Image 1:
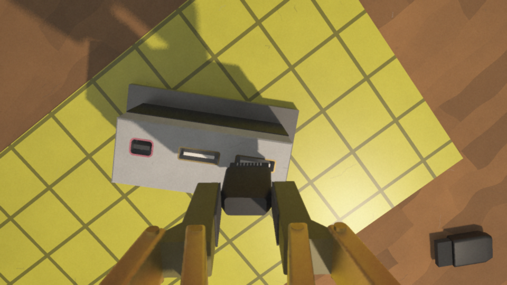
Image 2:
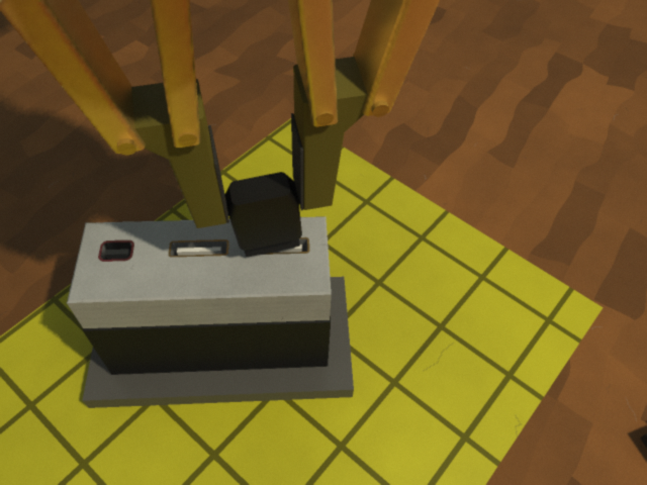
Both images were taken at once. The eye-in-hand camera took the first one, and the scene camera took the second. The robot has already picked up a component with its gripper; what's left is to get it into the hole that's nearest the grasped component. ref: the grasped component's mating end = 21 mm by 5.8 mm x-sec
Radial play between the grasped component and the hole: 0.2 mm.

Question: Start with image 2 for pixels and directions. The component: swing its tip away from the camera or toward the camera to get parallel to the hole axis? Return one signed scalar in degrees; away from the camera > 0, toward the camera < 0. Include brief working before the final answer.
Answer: If it were straight, the component would be seen about 36° from end-on
It's seen about 26° from end-on
Its rear end leans 36 - 26 = 10° toward the camera, so its tip points away from the camera
Answer: -10
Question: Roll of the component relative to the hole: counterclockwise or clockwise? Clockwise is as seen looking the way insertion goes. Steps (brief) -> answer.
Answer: Across its tip, its midline runs from (244, 251) to (298, 239)
Matched to the hole, that would run from (244, 246) to (299, 244)
So it's rolled about 10° counterclockwise
Answer: Counterclockwise
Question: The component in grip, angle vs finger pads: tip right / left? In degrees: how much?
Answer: 3° right
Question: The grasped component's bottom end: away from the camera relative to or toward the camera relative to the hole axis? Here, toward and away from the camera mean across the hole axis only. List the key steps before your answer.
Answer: Image 2: tip at (271, 245), hole at (280, 245)
Image 1: tip at (249, 167), hole at (255, 163)
Let g be the gap along the axis, d the offset away from image 2's camera, and s the offset to the right in image 2
s ≈ -3.1 mm
In image 2 it looks 0.4 mm out along the axis: 0.58 g + 0.81 d + 0.01 s = 0.4
In image 1 it looks 1.3 mm out along the axis: 0.27 g - 0.93 d + 0.25 s = 1.3
Solving: g = 2.7 mm, d = -1.4 mm
Answer: Toward
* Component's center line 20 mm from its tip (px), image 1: (247, 184)
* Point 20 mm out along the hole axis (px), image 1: (256, 174)
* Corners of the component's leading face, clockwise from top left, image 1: (230, 162), (268, 162), (268, 172), (230, 172)
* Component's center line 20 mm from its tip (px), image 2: (266, 220)
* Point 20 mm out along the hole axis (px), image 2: (278, 213)
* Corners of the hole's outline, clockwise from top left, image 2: (252, 240), (307, 238), (307, 251), (252, 253)
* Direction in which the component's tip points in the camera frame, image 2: [0.02, 0.44, 0.90]
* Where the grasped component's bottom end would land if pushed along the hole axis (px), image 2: (272, 249)
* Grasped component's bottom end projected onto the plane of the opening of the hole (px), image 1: (249, 165)
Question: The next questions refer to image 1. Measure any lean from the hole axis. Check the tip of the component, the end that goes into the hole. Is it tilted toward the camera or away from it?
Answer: Toward the camera
